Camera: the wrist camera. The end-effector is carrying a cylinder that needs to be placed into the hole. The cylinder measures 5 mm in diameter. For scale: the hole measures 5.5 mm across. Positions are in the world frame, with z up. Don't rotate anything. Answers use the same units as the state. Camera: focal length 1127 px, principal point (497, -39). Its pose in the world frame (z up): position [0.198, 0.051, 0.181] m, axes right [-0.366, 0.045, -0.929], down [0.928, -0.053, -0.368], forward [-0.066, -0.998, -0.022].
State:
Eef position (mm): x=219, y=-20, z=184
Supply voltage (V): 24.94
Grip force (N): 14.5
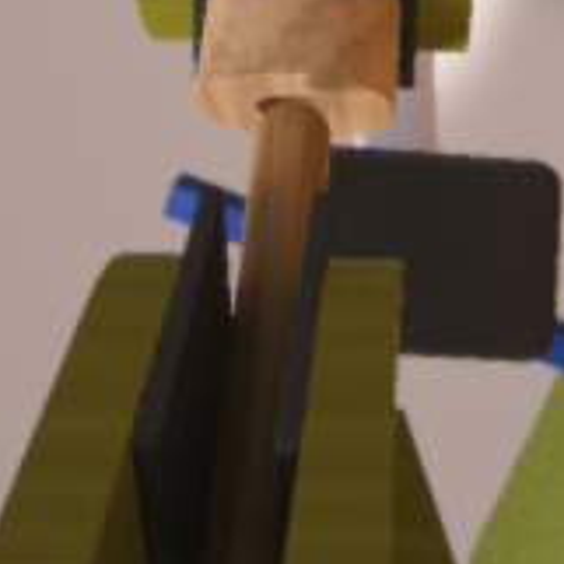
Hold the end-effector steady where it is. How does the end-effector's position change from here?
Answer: x=0, y=0, z=0
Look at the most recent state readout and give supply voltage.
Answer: 24.94 V
